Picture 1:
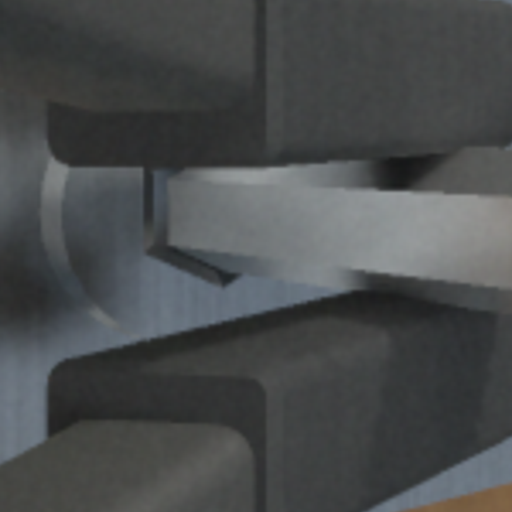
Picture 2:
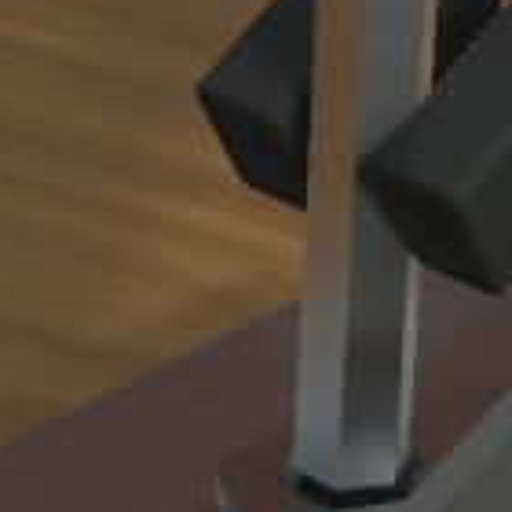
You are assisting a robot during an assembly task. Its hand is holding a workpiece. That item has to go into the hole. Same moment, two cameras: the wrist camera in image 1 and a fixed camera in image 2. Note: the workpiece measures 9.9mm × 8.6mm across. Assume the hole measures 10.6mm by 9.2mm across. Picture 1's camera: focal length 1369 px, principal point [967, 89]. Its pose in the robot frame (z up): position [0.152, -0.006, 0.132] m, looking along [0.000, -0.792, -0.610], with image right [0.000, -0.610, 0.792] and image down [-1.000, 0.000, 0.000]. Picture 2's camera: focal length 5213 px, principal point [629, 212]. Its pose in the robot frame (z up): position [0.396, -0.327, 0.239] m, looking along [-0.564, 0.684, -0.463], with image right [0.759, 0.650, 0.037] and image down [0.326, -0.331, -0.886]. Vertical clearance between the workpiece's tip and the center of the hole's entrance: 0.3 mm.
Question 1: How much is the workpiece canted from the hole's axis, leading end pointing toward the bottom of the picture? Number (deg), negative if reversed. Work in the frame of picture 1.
1
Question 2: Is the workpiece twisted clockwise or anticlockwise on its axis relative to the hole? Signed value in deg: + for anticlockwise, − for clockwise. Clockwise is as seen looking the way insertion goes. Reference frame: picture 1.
0
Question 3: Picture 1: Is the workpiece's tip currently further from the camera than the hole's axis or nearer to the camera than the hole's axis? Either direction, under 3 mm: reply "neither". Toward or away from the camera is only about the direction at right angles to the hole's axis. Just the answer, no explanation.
neither
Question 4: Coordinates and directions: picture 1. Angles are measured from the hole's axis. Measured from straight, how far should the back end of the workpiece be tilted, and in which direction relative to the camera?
2°, away from the camera
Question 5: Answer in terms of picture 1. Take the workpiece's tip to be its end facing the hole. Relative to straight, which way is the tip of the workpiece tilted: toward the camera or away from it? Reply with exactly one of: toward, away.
away
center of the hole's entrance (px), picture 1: [222, 204]
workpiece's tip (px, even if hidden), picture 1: [225, 208]
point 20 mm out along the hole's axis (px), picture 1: [356, 219]
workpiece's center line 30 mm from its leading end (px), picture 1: [426, 224]
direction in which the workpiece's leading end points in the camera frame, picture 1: [-0.77, 0.02, 0.63]
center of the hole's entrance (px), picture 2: [353, 471]
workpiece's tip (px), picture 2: [350, 467]
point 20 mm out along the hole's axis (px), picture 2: [356, 257]
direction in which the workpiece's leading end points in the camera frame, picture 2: [-0.07, 0.89, 0.45]
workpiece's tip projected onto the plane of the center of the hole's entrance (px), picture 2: [350, 470]
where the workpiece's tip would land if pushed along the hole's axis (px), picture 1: [223, 208]
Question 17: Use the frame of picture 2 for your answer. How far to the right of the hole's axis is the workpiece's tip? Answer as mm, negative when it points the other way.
0
